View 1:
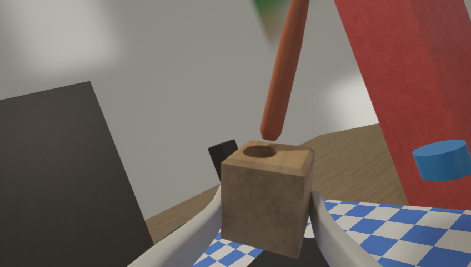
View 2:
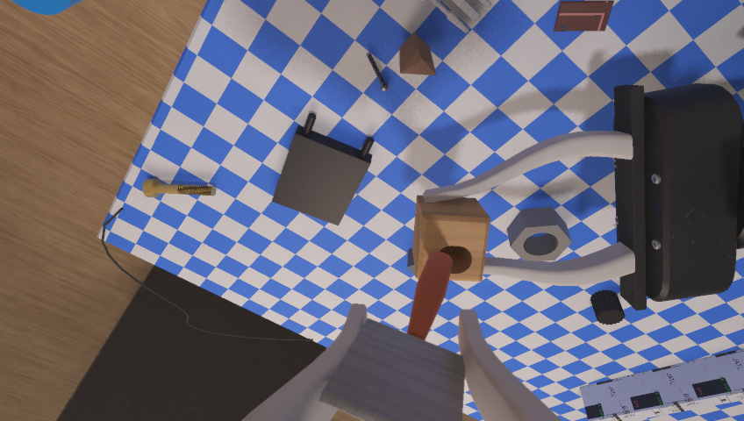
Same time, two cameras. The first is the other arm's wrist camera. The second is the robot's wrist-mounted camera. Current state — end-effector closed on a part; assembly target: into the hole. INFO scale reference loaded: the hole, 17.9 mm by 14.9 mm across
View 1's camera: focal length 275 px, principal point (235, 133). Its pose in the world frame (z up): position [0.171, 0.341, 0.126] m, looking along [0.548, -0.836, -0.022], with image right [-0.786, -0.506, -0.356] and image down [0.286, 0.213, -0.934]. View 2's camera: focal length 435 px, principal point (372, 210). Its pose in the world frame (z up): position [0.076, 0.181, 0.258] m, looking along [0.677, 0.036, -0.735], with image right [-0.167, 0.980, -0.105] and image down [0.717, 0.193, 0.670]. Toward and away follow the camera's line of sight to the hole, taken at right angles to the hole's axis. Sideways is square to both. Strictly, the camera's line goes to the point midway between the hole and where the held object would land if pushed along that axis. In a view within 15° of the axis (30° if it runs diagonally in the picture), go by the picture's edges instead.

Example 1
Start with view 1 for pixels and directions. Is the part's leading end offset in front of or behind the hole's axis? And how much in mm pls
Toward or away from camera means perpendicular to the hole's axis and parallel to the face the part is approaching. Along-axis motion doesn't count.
behind, 6.3 mm

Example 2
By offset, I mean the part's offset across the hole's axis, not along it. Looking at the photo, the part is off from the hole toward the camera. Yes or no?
No

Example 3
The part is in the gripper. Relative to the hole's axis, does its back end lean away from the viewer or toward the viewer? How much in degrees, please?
away, 11°

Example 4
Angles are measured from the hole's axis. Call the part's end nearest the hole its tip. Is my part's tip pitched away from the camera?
No.

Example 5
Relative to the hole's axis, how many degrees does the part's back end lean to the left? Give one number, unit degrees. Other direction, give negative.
-10

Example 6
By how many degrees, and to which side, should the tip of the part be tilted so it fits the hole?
10° to the right

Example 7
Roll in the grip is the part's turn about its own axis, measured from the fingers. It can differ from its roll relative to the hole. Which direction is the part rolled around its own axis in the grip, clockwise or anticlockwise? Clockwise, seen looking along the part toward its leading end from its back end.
clockwise

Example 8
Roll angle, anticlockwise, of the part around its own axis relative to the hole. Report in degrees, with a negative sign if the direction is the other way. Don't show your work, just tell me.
-13

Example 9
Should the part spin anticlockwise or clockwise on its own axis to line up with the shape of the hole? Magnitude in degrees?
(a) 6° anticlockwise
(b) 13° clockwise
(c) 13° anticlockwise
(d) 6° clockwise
c

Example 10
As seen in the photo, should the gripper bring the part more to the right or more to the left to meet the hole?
It should bring it more to the left.

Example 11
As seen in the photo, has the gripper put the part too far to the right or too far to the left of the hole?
It has put it too far to the right.
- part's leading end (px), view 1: (268, 139)
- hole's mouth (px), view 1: (260, 151)
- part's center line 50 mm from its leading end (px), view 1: (293, 31)
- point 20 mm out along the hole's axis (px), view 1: (262, 106)
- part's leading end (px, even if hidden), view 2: (441, 258)
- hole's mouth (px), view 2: (453, 259)
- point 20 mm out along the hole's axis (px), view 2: (460, 277)
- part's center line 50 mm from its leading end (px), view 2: (429, 293)
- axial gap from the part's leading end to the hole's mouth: 3.7 mm
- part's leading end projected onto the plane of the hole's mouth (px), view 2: (440, 255)
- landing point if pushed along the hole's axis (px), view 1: (268, 147)

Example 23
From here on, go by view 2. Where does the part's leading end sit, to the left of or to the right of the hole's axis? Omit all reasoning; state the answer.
left

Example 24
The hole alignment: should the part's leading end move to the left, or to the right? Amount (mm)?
right, 5.8 mm
